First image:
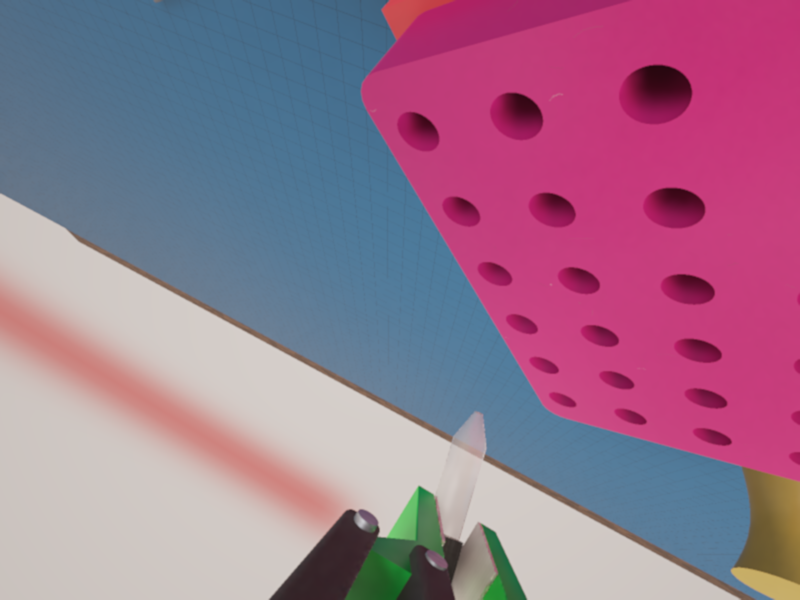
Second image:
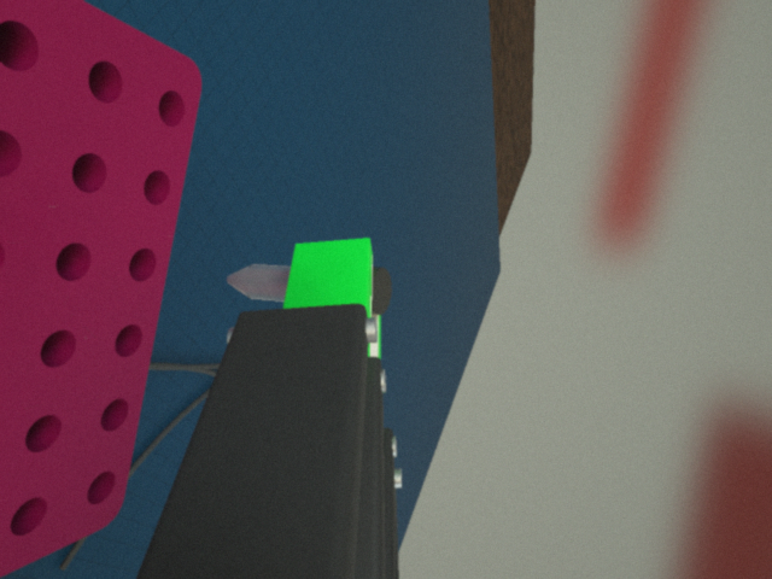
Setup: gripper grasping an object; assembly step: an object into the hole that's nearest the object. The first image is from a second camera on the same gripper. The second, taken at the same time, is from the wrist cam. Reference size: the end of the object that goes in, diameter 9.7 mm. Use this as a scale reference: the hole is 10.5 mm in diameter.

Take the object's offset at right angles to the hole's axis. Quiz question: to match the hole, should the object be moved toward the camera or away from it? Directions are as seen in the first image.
Toward it

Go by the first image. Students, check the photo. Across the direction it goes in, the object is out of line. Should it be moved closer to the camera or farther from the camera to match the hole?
Closer

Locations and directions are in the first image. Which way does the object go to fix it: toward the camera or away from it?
Toward the camera, 3 mm.

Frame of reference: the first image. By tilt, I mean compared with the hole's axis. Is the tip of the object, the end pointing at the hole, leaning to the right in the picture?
No

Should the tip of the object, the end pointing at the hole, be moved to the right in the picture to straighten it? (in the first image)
Yes

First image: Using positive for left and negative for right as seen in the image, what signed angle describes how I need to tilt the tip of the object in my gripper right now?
-7.8°

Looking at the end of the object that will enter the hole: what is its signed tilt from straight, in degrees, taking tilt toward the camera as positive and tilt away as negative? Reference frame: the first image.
6.4°
